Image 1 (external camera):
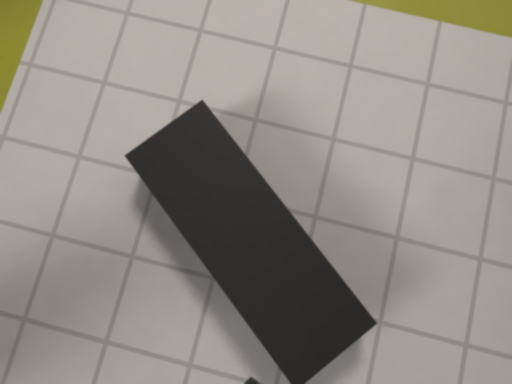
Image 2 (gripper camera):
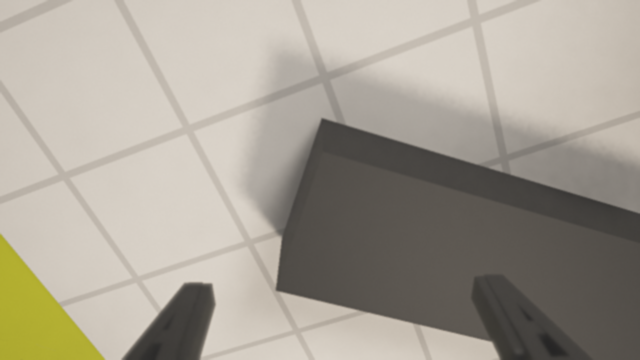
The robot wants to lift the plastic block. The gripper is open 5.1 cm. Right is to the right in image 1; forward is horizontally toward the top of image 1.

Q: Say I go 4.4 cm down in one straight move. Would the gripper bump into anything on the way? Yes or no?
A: No
